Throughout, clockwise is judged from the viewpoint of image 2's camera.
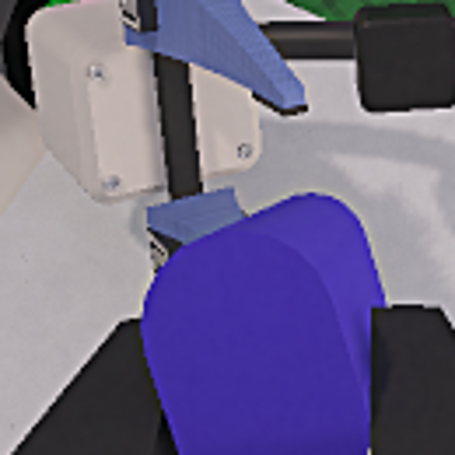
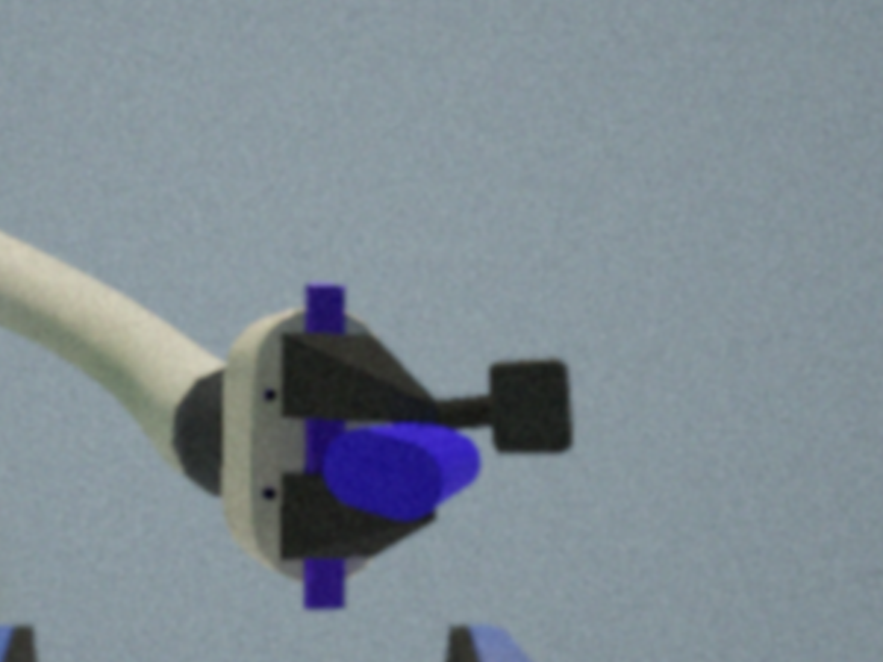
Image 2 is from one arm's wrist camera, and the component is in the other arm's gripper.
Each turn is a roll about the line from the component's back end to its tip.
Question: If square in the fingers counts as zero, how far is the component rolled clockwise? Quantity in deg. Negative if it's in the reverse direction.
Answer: 14

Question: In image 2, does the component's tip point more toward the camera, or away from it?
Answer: toward

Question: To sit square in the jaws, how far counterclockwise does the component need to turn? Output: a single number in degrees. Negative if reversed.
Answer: 14
